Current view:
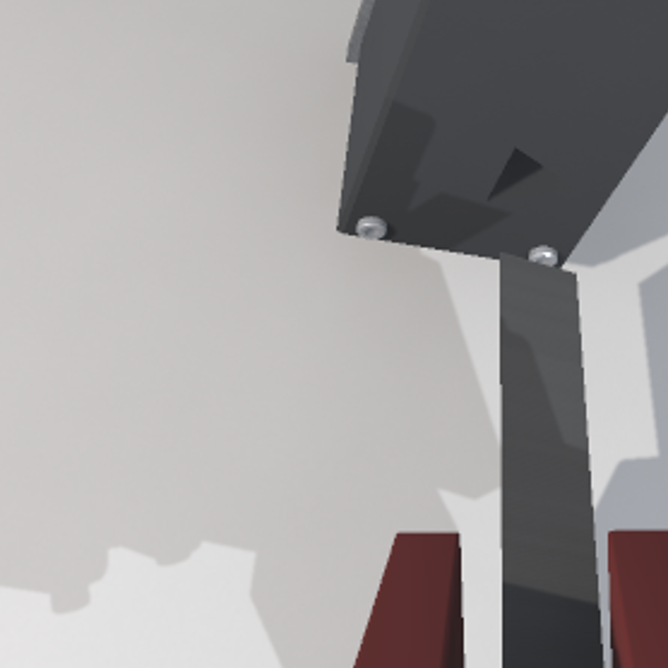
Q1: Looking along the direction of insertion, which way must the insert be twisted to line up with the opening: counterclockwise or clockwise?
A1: clockwise
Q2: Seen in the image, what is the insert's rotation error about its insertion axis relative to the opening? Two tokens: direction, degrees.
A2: anticlockwise 20
